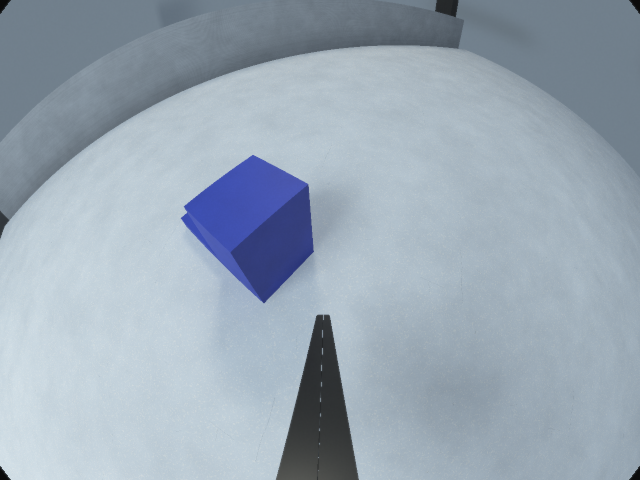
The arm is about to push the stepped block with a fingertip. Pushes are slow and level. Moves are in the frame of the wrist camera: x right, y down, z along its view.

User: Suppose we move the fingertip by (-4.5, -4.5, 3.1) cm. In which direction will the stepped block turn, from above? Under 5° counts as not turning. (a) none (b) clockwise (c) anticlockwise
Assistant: a

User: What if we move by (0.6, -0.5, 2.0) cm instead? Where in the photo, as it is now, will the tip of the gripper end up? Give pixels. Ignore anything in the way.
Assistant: (334, 298)

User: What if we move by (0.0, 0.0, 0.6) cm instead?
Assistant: (323, 314)
